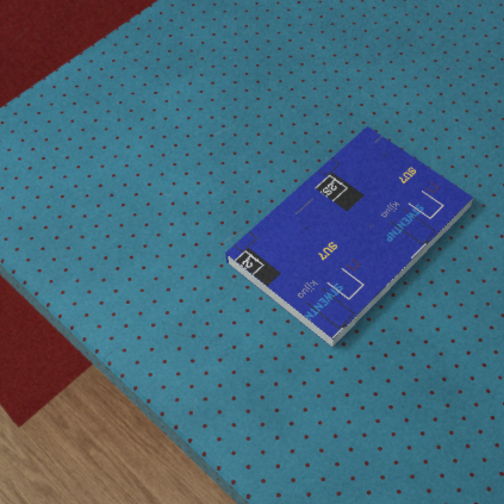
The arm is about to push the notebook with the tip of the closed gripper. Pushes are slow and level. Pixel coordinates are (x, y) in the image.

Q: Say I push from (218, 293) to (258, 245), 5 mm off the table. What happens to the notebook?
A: It slides, and turns clockwise by about 15° (seen from above).
